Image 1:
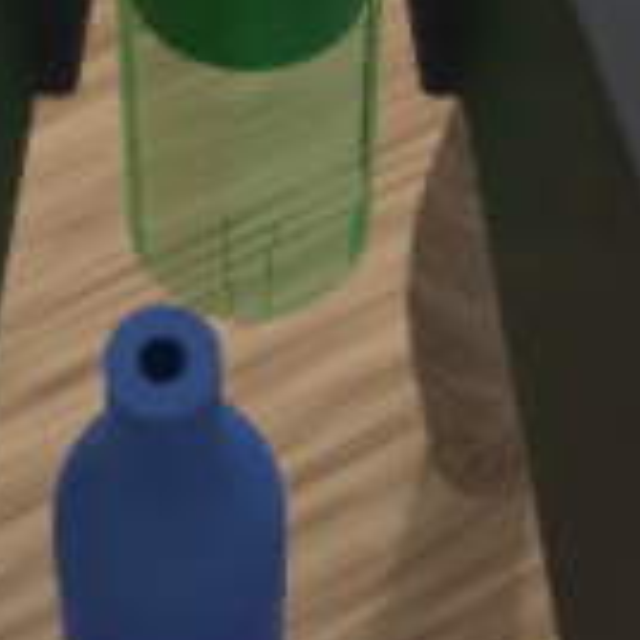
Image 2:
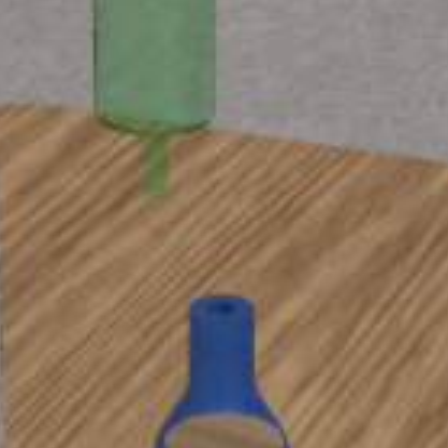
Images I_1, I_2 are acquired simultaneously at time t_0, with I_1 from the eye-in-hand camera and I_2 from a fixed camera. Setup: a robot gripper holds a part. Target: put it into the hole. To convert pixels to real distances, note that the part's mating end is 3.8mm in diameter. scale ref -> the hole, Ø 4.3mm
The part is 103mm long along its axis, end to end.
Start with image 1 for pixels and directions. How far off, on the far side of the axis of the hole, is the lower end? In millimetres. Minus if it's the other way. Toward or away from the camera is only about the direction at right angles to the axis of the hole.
-7

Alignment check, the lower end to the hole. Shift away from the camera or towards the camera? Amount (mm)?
7 mm away
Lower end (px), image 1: [249, 309]
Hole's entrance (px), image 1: [162, 359]
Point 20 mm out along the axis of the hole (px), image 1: [156, 222]
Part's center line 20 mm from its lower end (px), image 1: [249, 153]
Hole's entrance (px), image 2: [221, 308]
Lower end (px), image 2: [156, 197]
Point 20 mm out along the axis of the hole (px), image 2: [221, 187]
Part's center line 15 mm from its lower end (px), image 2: [155, 103]
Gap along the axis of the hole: 18 mm
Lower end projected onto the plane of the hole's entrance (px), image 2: [157, 307]
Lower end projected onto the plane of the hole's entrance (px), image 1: [249, 434]
